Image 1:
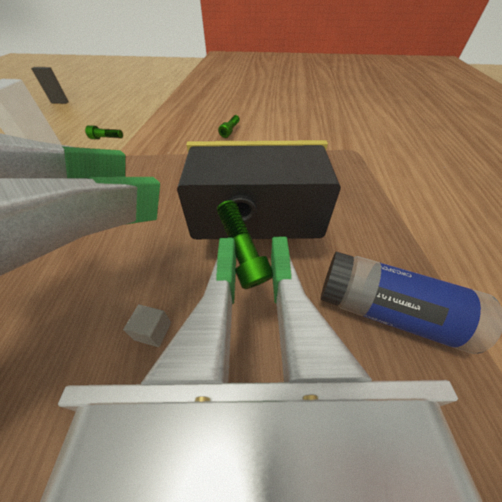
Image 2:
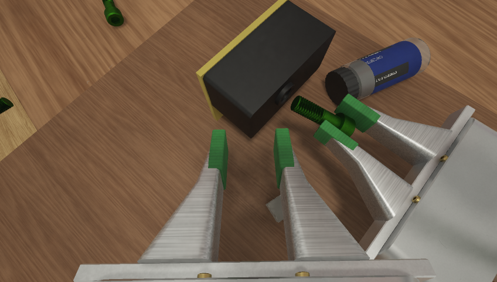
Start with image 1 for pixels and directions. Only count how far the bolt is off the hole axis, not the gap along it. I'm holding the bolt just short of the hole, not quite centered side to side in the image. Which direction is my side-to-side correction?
Rightward.

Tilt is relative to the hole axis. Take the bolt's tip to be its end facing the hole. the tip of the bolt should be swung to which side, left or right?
right

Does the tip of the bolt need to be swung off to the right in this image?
Yes.

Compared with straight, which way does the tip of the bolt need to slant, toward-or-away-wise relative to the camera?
Away from the camera

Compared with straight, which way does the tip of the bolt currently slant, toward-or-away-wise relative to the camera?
Toward the camera

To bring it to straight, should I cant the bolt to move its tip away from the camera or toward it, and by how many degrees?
Tip away from the camera, 22.0°

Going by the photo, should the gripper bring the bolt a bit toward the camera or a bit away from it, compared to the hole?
A bit away from the camera, 13.0 mm.

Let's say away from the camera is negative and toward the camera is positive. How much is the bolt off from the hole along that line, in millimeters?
+13.0 mm

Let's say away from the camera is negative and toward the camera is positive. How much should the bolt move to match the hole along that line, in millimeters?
-13.0 mm
